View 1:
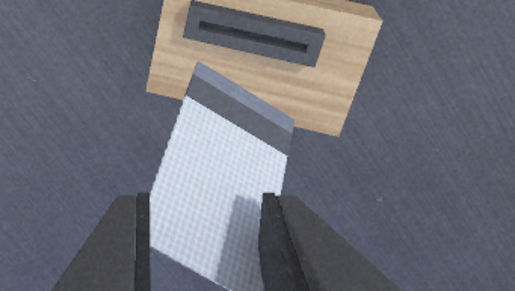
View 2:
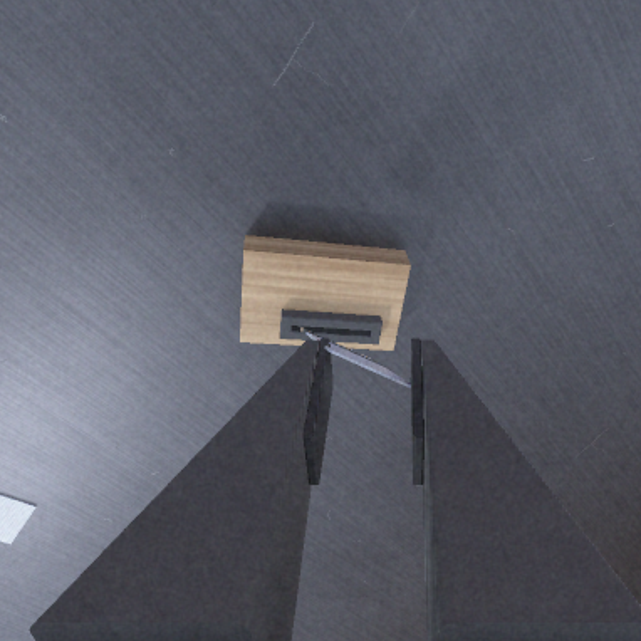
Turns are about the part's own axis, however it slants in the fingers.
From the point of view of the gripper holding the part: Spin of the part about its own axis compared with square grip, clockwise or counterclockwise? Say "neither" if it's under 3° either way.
clockwise
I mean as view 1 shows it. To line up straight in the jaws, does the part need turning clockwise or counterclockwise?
counterclockwise
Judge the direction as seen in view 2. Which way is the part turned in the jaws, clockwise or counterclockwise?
clockwise
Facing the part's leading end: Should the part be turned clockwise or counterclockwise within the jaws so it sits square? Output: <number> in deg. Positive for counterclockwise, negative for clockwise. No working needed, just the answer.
-26.8
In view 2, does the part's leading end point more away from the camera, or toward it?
away
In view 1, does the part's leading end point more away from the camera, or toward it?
away
